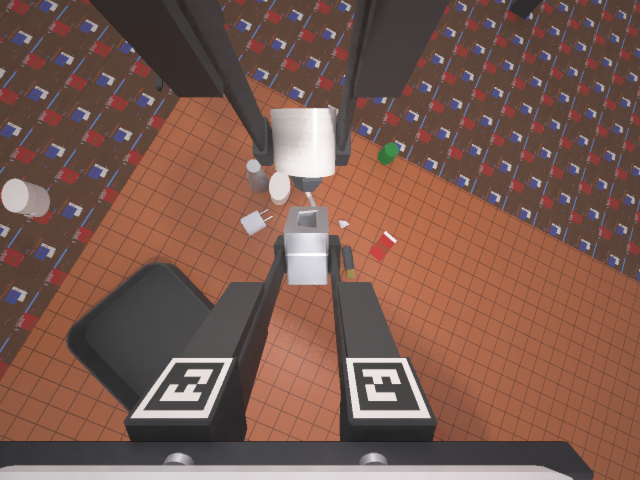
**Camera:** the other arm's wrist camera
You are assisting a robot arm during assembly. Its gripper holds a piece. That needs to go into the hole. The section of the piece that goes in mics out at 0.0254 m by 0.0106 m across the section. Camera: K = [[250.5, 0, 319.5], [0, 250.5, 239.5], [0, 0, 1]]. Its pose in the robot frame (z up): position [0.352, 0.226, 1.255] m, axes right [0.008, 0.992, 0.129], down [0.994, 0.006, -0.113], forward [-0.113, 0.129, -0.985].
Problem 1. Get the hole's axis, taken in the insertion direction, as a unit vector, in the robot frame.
[0.82, 0.07, -0.56]
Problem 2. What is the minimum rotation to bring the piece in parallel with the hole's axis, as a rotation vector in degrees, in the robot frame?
[0, 2, 0]
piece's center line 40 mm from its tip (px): [302, 115]
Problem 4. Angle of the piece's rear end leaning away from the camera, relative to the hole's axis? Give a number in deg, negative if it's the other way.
2
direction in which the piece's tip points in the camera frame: [0.00, 0.90, 0.44]
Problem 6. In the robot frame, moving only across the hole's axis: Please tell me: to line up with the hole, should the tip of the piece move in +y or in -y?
+y
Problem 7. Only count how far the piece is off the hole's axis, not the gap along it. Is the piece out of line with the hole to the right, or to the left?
left
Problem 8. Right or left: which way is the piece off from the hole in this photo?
It's off to the left.
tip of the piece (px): [304, 189]
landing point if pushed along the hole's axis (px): [305, 216]
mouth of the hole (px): [307, 218]
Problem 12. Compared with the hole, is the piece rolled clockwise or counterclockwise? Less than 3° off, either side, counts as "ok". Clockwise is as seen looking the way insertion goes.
counterclockwise
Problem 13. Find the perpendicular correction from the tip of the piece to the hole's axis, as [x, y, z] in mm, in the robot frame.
[1.9, 1.3, 2.9]
